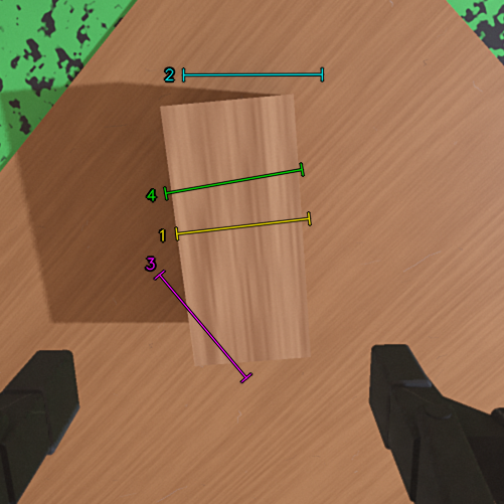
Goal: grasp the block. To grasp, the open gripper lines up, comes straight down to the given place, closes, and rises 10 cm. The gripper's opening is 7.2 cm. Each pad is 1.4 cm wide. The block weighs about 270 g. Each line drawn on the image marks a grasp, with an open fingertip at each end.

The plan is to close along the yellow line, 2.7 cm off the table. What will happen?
It's held firmly, and lifts cleanly.
